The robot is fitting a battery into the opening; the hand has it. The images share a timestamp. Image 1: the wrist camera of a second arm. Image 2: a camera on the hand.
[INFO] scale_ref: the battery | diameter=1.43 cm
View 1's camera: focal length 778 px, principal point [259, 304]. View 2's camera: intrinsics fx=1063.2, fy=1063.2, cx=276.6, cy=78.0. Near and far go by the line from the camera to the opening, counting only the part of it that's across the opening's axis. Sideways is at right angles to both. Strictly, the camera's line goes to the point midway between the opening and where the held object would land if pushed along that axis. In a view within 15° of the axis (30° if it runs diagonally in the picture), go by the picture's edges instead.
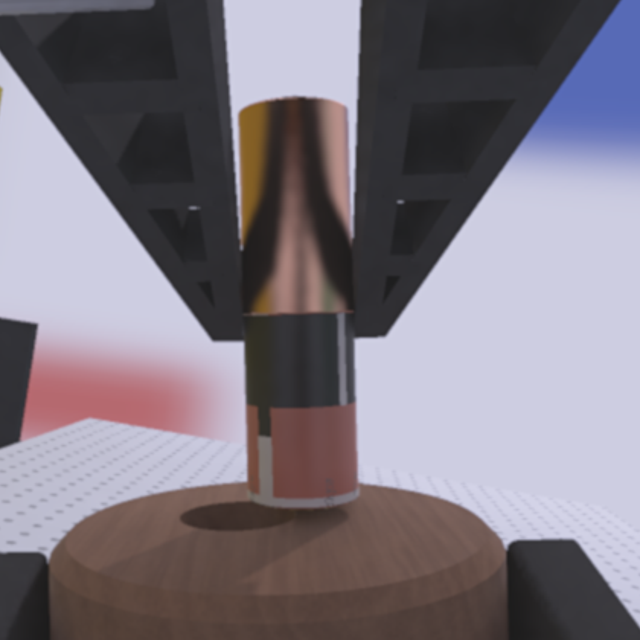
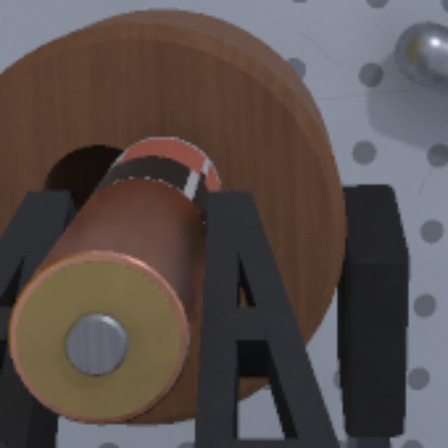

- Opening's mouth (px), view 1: [237, 515]
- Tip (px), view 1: [303, 497]
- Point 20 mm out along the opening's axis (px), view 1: [233, 357]
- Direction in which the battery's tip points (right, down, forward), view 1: [0.03, 1.00, -0.02]
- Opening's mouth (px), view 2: [99, 202]
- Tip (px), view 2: [163, 192]
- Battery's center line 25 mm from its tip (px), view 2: [138, 249]
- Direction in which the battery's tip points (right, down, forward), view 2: [0.00, -0.13, 0.99]
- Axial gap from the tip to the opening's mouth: 2 mm
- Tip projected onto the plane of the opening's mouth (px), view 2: [165, 189]
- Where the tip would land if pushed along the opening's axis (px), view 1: [303, 510]

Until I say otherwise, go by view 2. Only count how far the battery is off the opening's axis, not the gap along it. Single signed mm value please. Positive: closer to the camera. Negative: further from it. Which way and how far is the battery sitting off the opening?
6

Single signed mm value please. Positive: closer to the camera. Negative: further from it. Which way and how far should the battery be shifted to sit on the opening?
-6

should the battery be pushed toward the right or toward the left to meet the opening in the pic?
toward the left

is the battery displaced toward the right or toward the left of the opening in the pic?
toward the right
